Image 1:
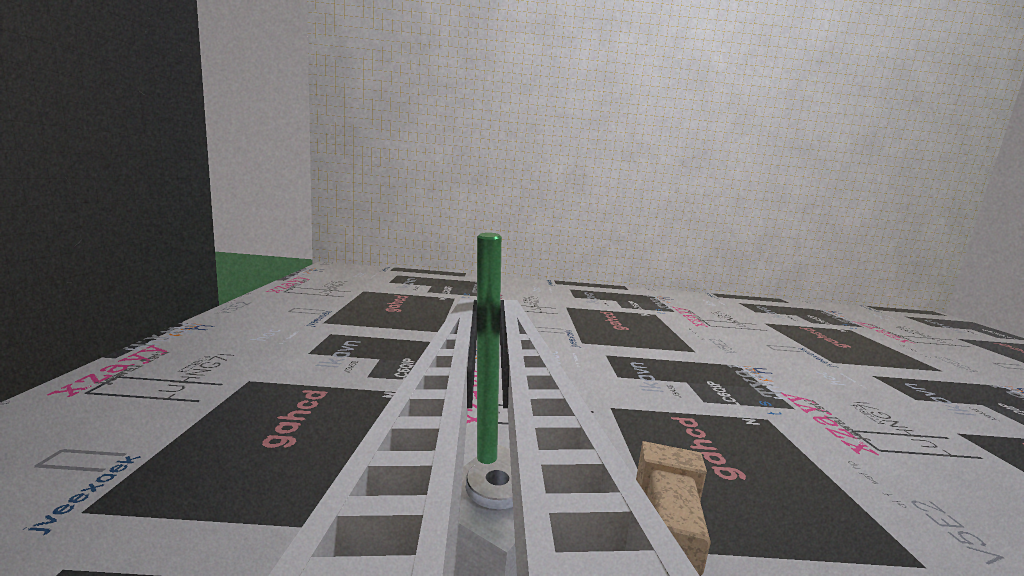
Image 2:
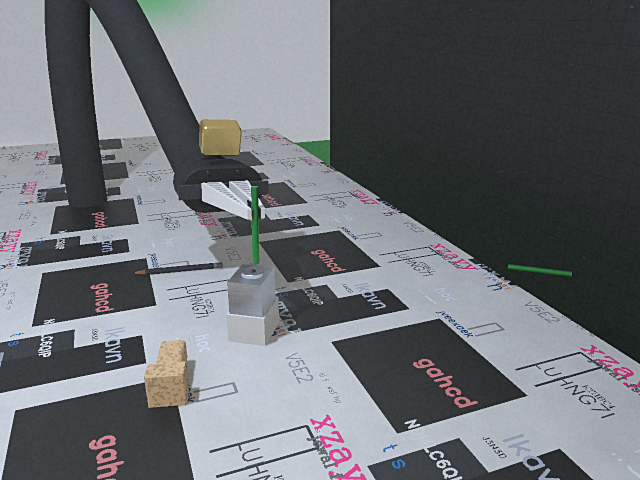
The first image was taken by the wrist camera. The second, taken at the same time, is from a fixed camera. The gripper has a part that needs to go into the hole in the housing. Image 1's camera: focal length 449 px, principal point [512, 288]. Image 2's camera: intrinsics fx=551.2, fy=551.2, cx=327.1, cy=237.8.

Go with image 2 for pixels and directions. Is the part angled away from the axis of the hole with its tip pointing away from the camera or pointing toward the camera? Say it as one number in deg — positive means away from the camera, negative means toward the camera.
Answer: -6
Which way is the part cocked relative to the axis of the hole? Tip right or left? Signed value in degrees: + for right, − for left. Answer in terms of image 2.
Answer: -2
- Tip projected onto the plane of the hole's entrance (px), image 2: [256, 270]
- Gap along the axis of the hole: 7.4 mm
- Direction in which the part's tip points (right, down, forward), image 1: [-0.03, 0.94, 0.33]
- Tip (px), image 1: [487, 458]
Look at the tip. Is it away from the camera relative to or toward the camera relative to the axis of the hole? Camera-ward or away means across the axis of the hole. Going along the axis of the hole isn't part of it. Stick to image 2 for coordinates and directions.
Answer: Away
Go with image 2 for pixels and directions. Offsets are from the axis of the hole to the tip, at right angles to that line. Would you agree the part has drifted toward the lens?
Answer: No
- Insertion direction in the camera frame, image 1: [-0.08, 0.97, 0.24]
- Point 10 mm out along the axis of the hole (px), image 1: [499, 451]
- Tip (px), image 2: [255, 263]
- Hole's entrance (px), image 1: [497, 477]
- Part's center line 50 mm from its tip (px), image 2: [255, 213]
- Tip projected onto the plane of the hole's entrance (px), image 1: [485, 477]
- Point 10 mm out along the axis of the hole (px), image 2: [251, 261]
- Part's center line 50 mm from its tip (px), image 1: [488, 321]
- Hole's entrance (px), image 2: [252, 270]
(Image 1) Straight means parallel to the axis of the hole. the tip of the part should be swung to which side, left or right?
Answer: left
